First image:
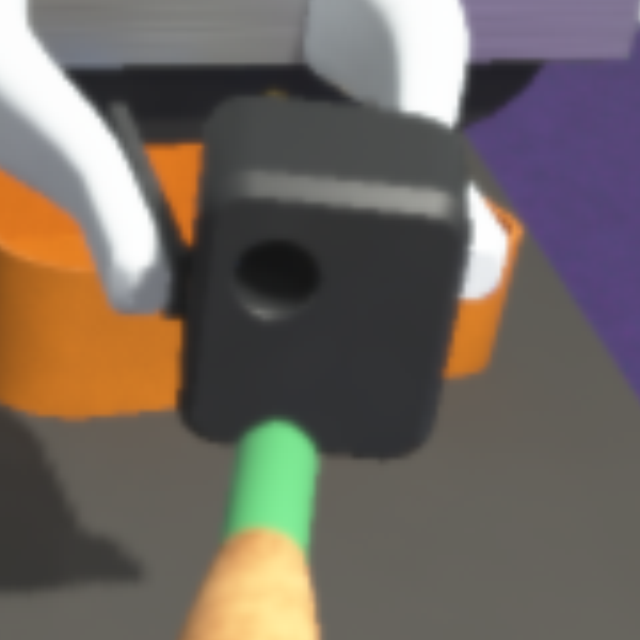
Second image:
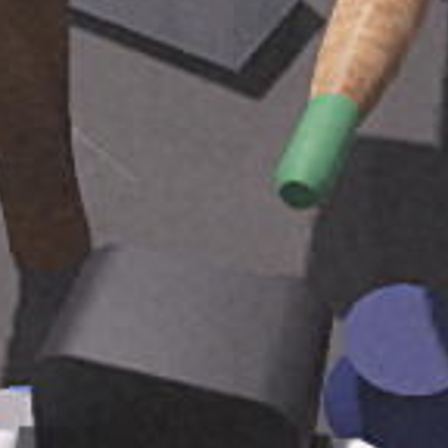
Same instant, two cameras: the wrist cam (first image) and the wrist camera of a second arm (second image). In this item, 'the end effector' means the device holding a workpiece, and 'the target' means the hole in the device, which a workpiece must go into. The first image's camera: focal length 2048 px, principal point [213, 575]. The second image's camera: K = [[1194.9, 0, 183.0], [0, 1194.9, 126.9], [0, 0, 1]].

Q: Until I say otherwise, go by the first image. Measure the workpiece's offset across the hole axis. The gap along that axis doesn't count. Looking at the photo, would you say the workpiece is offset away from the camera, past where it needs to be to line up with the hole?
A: Yes
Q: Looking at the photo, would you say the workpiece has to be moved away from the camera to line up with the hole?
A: No
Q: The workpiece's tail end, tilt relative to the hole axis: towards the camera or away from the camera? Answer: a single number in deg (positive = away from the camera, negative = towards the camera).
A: -2
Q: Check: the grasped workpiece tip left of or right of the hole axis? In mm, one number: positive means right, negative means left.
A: +0.1
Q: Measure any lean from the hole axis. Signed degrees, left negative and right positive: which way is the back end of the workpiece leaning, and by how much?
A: -5°
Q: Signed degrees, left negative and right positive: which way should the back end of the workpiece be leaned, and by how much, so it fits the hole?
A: +5°
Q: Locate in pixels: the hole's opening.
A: [276, 279]
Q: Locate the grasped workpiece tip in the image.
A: [277, 445]
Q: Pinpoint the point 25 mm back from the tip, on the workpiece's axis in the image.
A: [252, 625]
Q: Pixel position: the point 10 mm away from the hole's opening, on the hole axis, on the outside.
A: [276, 336]
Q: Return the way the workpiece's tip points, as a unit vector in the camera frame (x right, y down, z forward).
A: [0.10, -0.60, 0.79]
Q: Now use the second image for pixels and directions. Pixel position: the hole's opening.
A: [254, 332]
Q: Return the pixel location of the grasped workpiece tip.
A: [297, 195]
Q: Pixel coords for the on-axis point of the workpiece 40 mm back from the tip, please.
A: [374, 25]
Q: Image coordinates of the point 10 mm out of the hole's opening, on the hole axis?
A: [274, 269]
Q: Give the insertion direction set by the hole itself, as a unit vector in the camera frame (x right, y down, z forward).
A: [-0.27, 0.58, -0.77]
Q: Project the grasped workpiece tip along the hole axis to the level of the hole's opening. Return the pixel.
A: [250, 341]
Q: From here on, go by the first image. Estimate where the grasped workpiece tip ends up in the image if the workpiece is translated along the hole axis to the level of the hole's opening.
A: [277, 292]
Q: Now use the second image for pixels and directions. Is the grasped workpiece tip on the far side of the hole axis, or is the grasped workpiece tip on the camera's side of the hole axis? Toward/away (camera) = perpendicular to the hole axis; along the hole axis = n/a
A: Far side
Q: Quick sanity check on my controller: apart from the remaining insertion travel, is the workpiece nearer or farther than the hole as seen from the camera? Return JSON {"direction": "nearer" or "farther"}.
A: {"direction": "farther"}
